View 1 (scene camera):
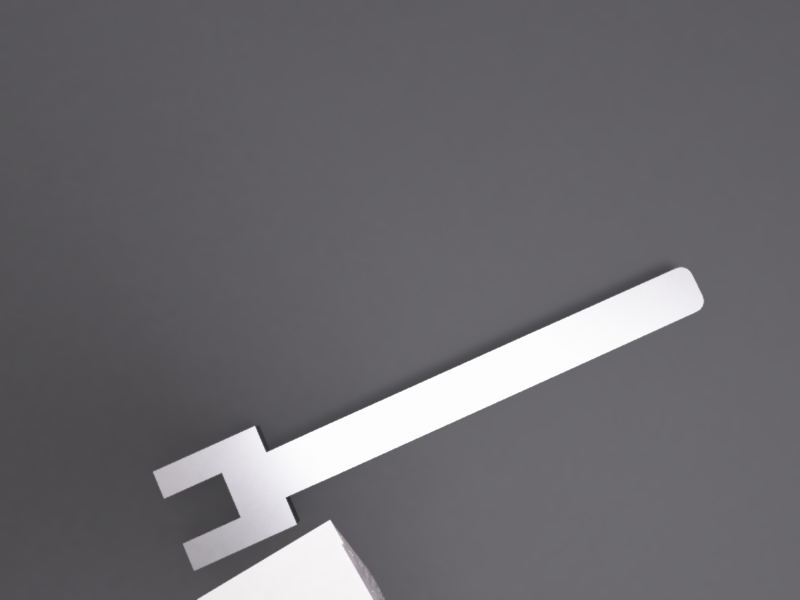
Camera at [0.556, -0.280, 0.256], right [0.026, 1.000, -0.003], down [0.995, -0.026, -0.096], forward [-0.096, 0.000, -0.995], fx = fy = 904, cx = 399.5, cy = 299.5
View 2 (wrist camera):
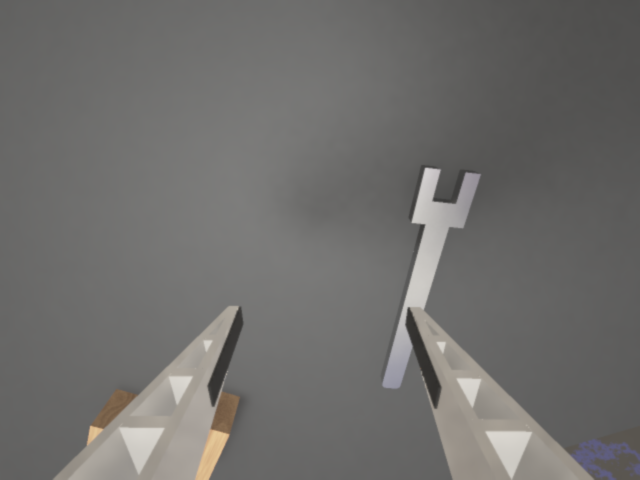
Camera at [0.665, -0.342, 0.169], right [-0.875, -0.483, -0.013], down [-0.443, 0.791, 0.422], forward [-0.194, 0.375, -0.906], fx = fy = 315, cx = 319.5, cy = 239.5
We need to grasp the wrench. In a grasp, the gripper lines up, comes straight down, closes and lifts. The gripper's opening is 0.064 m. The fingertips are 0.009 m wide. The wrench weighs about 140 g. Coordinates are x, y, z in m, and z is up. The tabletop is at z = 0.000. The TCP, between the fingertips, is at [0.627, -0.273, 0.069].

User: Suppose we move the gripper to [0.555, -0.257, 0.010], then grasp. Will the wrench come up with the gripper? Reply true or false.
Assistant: false

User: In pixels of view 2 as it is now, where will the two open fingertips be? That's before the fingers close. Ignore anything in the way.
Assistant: [360, 319] and [462, 320]

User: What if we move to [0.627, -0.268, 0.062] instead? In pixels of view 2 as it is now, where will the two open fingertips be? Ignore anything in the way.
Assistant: [242, 312] and [394, 312]

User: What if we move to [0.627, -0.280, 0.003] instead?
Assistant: [274, 233] and [386, 233]

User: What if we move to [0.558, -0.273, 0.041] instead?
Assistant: [378, 332] and [502, 333]

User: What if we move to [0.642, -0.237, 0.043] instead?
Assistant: [199, 321] and [327, 322]
